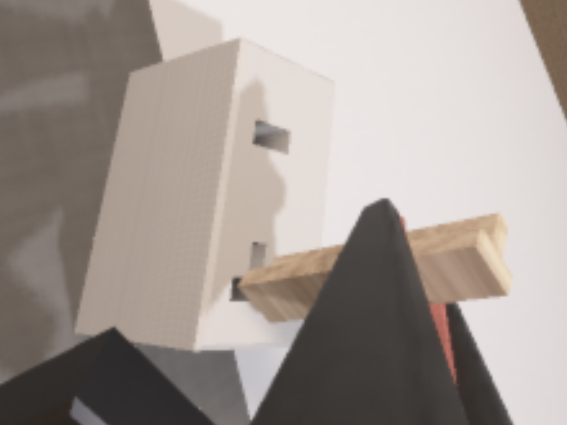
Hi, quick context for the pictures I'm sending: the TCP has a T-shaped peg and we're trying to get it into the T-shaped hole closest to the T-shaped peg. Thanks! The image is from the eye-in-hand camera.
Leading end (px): (264, 283)
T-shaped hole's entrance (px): (256, 271)
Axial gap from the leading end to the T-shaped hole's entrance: 2 mm
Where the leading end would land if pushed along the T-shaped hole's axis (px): (259, 283)
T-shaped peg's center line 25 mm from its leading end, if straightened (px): (340, 286)
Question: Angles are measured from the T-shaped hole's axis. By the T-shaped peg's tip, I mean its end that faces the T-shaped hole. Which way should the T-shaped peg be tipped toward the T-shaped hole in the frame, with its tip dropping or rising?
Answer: rising
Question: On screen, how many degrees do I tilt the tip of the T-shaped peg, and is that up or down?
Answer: 7.9°, up
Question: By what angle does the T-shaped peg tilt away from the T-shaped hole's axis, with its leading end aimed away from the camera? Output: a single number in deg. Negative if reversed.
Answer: -0.2
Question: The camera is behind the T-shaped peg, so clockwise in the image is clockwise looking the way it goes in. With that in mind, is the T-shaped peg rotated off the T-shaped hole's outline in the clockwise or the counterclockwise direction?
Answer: It's rotated off in the clockwise direction.
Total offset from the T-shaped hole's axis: 3 mm
